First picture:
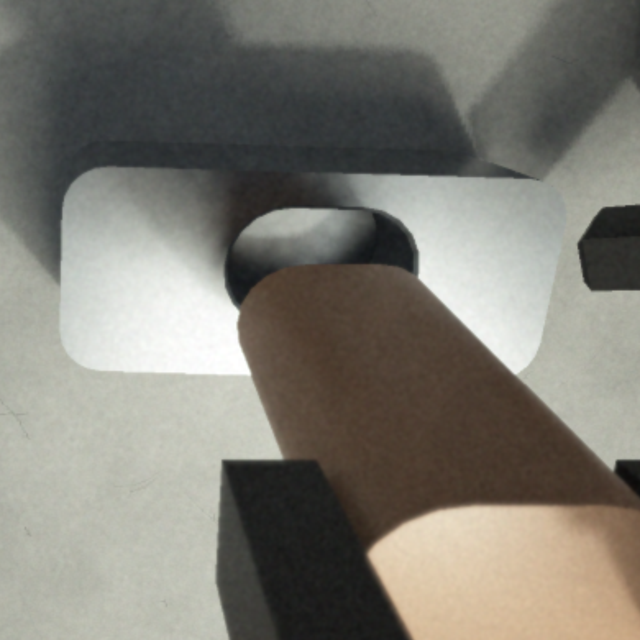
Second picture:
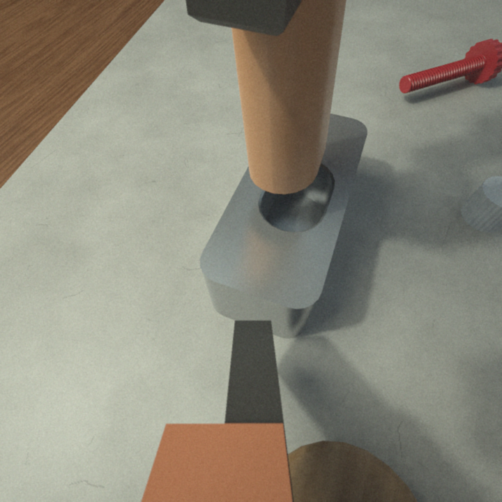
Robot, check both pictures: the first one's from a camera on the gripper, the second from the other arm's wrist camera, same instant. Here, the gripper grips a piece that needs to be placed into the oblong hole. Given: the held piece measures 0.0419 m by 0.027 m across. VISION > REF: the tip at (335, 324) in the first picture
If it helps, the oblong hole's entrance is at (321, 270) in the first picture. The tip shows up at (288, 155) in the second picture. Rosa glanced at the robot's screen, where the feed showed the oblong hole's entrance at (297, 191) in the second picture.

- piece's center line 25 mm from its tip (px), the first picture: (374, 383)
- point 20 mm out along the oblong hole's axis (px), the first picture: (348, 299)
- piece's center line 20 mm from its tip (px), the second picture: (289, 111)
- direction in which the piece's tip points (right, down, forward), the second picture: [0.09, 0.53, 0.85]
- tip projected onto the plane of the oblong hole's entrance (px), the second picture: (284, 186)
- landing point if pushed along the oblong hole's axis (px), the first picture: (312, 296)
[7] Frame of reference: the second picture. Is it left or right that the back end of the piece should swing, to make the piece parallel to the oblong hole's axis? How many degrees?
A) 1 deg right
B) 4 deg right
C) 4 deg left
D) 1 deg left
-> B
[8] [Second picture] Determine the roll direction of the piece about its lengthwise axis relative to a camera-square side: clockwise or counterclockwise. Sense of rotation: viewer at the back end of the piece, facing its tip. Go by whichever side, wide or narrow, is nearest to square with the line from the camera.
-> clockwise
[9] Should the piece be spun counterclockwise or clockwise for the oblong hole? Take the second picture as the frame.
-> Clockwise
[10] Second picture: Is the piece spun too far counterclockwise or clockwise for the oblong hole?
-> Counterclockwise
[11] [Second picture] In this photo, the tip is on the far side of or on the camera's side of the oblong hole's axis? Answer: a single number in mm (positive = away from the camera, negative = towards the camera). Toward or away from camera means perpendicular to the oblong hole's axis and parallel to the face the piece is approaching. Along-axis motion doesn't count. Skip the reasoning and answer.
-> 2.5
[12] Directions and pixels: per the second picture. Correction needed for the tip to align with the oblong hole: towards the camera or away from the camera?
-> towards
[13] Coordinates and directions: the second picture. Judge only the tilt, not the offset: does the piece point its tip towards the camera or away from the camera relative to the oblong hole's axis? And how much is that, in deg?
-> 0 deg
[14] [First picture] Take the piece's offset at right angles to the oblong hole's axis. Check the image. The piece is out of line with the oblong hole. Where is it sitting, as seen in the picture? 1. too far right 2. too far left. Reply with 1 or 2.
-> 2
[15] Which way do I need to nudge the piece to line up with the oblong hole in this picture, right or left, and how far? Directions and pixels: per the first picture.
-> Right, 1.5 mm
